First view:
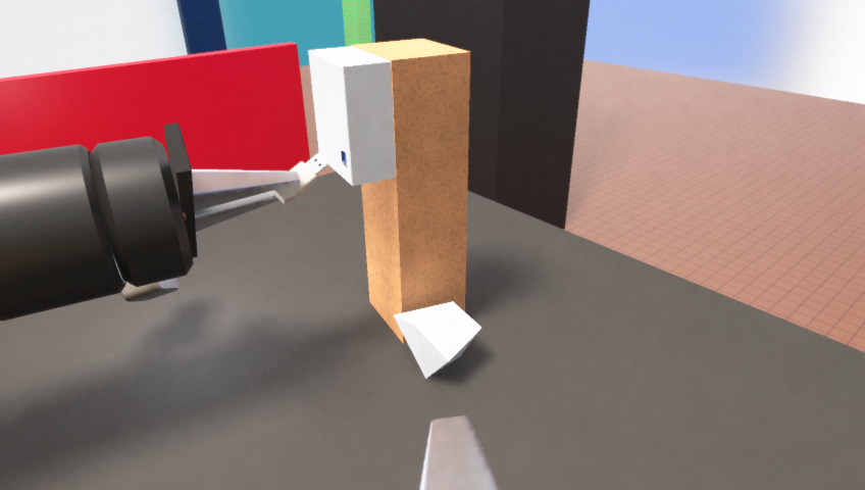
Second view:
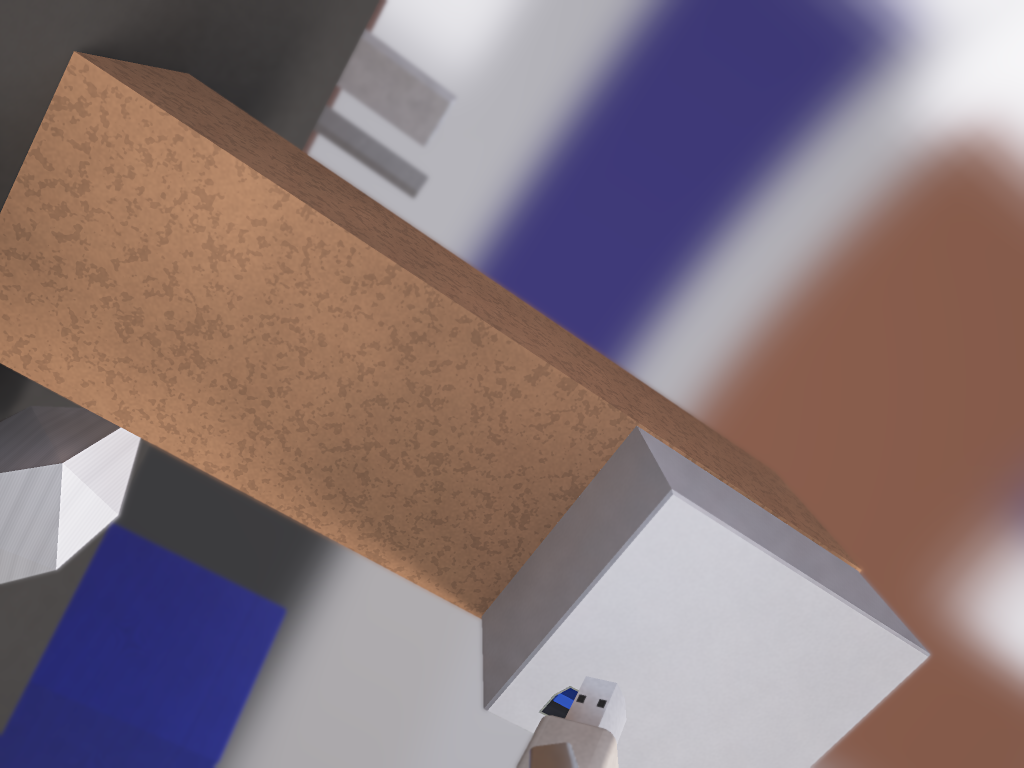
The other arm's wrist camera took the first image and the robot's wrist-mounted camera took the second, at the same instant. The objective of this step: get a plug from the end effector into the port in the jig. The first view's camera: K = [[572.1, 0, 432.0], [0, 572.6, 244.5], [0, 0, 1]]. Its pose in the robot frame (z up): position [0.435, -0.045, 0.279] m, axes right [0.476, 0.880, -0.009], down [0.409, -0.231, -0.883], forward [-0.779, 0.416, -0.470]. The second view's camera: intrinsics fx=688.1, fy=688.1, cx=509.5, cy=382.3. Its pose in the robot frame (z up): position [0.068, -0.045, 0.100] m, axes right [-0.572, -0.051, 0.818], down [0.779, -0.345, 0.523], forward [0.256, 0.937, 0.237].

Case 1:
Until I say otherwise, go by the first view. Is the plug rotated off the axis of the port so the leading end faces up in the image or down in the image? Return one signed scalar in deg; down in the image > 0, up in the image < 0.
-27
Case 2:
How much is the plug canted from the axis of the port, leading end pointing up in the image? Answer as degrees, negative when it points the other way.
27
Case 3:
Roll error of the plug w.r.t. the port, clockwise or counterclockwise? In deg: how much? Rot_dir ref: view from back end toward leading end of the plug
42° counterclockwise
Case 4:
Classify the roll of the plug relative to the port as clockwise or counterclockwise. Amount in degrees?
42° counterclockwise
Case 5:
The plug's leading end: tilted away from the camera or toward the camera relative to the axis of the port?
Away
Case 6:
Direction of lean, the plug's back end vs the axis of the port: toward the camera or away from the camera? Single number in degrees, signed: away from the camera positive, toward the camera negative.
-6
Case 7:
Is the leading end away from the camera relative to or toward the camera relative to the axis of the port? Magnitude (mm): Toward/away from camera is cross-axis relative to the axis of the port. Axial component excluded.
11 mm away
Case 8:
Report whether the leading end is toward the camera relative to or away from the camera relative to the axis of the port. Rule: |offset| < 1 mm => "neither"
Away
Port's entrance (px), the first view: (343, 158)
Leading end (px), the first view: (324, 158)
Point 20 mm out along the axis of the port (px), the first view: (309, 164)
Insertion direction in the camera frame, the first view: [0.88, -0.23, 0.42]
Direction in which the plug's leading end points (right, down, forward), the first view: [0.66, -0.65, 0.37]
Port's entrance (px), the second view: (570, 707)
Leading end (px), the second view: (603, 696)
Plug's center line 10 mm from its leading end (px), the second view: (584, 738)
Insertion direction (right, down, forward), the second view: [-0.05, -0.34, 0.94]
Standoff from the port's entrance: 8 mm
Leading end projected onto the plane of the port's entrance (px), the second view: (595, 663)
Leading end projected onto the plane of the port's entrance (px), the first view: (337, 156)
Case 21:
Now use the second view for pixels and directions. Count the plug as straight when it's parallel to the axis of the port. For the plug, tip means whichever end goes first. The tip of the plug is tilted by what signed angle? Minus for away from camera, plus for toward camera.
-8°
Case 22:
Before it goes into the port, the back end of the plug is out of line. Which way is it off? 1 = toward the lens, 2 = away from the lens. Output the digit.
1
